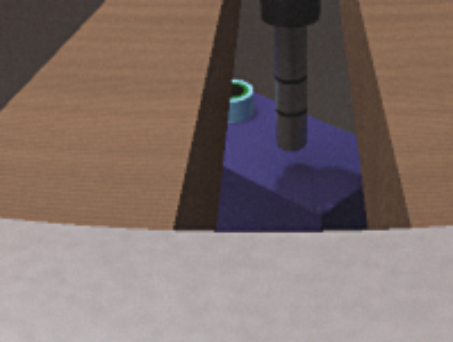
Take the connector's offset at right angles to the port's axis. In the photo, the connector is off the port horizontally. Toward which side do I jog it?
The left side
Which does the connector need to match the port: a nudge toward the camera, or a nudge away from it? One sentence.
It needs a nudge away from the camera.
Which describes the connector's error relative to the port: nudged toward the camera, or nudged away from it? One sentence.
It's nudged toward the camera.
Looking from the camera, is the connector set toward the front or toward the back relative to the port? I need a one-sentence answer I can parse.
It is set toward the front.
